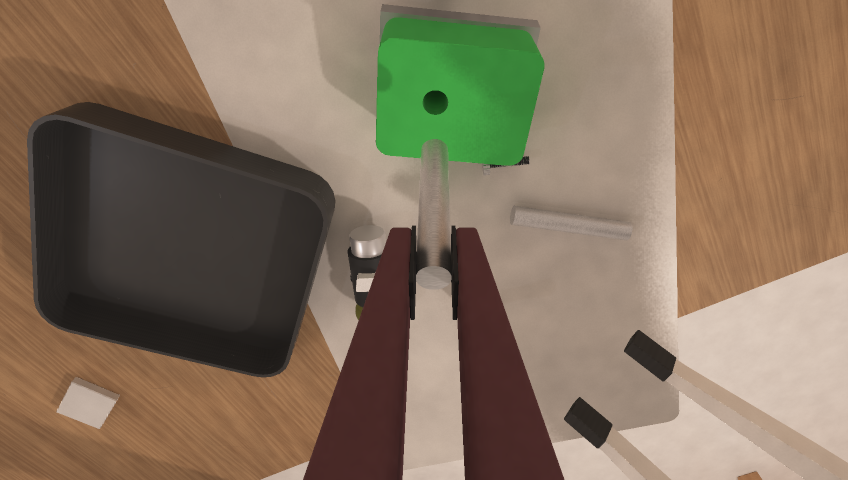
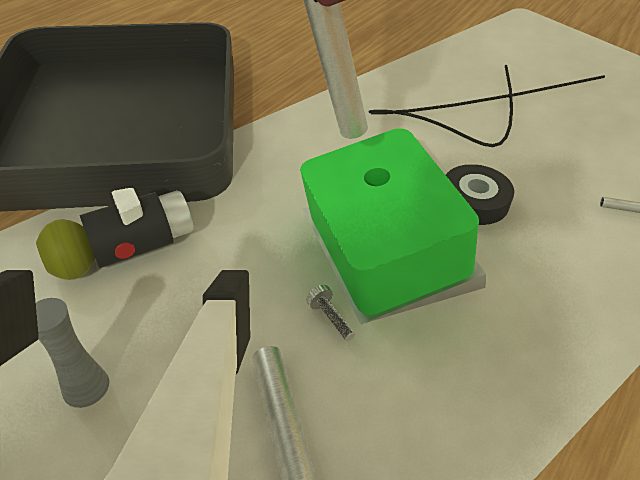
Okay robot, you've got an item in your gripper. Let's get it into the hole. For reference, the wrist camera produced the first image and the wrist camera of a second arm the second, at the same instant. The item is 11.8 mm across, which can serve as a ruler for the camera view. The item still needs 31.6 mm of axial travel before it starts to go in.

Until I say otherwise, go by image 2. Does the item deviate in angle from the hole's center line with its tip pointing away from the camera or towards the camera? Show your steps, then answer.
If it were straight, the item would be seen about 52° from end-on
It's seen about 50° from end-on
Its rear end leans 52 - 50 = 2° towards the camera, so its tip points away from the camera
Answer: away

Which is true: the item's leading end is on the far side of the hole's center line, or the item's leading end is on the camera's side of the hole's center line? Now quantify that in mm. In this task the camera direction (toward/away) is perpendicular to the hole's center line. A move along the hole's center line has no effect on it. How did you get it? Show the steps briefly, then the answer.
Image 2: tip at (353, 129), hole at (377, 177)
Image 1: tip at (434, 150), hole at (435, 102)
Let g be the gap along the axis, d the offset away from image 2's camera, and s the offset to the right in image 2
s ≈ -7.7 mm
In image 2 it looks 20.8 mm out along the axis: 0.73 g + 0.69 d + 0.01 s = 20.8
In image 1 it looks -0.5 mm across the axis (right is positive): -0.91 d + 0.42 s = -0.5
Solving: g = 31.4 mm, d = -3.0 mm
Answer: 3.0 mm to the camera's side

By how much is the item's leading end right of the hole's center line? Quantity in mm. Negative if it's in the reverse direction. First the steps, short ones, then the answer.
Tip at (353, 129), hole at (377, 177)
Gap along the axis ≈ 31.6 mm
Pushed straight in, it lands at (360, 183)
Its miss has a component of 16.8 px left
Scale that way ≈ 2.19 px/mm
Offset = 16.8 / 2.19 = 7.7 mm
Answer: -7.7

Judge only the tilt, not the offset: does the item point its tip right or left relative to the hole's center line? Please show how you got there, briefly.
Tip at (353, 129)
50 mm back along its center line: (326, 20)
If it were straight, that would be at (339, 15)
The difference has a component of 13.0 px left
At about 2.87 px/mm, that's 13.0 / 2.87 = 4.5 mm
Its rear end leans asin(4.5 / 50) = 5° that way, so its tip points right
Answer: right
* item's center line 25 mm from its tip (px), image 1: (434, 186)
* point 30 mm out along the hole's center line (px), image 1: (435, 131)
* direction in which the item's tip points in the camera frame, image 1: [0.01, -0.70, 0.71]
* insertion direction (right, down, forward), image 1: [0.00, -0.63, 0.77]
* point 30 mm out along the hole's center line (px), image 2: (371, 125)
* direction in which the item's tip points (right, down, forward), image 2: [0.23, 0.60, 0.76]
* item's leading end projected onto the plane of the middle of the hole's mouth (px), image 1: (434, 119)
